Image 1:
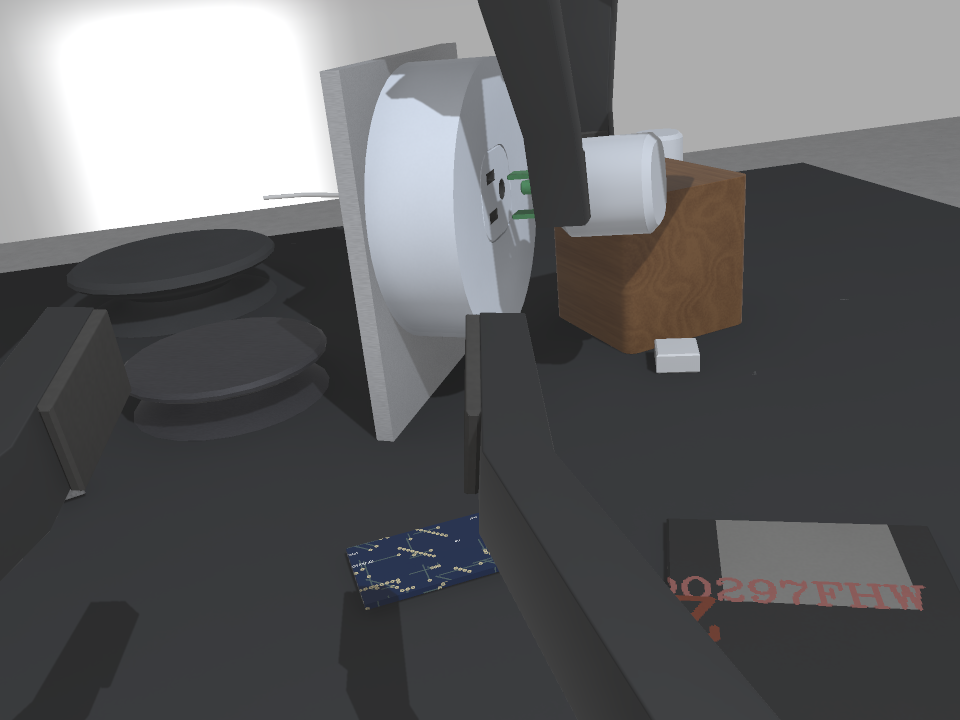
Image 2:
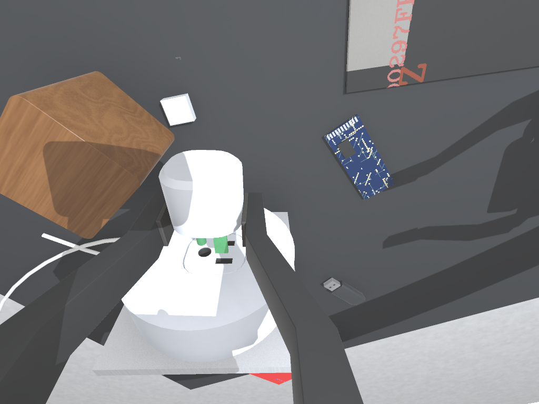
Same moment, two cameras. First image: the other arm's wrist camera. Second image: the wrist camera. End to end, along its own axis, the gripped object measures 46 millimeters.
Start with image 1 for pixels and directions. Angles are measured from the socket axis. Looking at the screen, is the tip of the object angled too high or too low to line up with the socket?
Too low
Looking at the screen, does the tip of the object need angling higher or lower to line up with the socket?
Higher
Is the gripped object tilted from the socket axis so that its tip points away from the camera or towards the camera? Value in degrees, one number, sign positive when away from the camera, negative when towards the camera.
2
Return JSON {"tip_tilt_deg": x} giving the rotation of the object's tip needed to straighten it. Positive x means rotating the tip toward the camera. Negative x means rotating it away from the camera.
{"tip_tilt_deg": 2}
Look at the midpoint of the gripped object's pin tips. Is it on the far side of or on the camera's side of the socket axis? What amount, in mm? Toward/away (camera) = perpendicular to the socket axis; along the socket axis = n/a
0 mm
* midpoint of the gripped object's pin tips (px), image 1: (516, 191)
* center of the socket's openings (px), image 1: (496, 193)
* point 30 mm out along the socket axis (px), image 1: (586, 191)
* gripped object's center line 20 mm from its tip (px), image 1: (576, 187)
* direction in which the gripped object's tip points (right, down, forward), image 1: [-0.93, 0.00, 0.36]
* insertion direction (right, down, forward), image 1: [-0.95, -0.04, 0.31]
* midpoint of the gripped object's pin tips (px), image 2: (213, 242)
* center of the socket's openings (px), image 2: (215, 251)
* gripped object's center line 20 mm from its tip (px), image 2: (208, 213)
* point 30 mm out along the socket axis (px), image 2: (207, 206)
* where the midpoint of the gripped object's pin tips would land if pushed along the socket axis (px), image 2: (215, 252)
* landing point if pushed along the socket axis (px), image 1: (497, 192)
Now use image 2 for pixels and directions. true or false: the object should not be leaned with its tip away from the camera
true
